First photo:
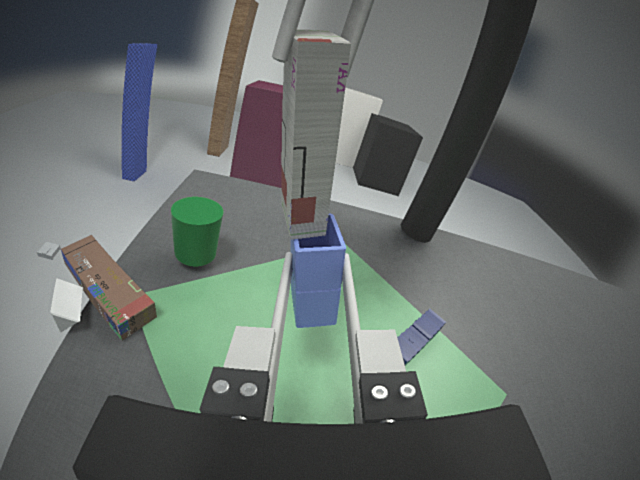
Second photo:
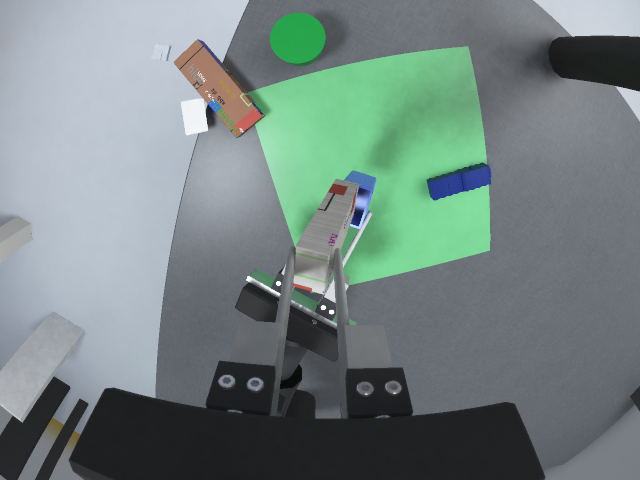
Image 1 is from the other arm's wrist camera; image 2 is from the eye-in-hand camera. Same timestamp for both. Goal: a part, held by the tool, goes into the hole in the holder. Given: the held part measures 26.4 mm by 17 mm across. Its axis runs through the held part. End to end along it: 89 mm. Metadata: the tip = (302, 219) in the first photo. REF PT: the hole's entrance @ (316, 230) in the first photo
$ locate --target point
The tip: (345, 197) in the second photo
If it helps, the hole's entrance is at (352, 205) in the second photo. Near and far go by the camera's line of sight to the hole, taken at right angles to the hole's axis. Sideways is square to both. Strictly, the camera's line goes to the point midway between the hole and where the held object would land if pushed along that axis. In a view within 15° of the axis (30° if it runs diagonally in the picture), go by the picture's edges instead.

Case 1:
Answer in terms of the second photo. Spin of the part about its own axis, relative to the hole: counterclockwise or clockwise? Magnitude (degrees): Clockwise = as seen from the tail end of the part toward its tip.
6.2 deg counterclockwise
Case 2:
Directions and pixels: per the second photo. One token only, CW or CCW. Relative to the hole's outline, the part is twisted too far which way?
CCW
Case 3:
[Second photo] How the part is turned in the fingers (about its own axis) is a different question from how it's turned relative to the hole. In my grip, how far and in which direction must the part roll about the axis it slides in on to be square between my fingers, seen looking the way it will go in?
3.6° counterclockwise
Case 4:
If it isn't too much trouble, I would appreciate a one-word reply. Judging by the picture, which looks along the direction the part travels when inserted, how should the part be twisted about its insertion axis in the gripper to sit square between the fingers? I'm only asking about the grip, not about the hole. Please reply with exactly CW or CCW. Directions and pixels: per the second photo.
CCW
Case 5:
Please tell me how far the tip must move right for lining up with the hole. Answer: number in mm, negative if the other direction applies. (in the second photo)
7.4
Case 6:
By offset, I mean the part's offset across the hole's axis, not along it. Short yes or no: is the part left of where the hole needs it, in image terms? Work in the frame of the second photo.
Yes
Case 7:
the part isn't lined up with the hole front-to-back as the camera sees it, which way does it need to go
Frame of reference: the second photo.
back, away from the camera
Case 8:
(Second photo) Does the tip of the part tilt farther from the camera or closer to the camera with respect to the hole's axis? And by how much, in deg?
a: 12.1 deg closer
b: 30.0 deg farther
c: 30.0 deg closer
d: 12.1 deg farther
a
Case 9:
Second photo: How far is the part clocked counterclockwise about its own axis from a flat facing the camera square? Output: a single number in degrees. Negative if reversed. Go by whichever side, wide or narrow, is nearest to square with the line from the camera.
14.3
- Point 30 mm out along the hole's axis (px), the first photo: (318, 174)
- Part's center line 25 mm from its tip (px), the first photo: (304, 178)
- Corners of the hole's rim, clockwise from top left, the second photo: (345, 182), (370, 191), (358, 226), (334, 218)
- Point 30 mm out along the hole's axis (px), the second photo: (346, 216)
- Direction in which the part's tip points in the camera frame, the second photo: [0.27, -0.53, 0.80]
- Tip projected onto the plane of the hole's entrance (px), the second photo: (345, 196)
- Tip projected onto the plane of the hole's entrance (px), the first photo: (302, 225)
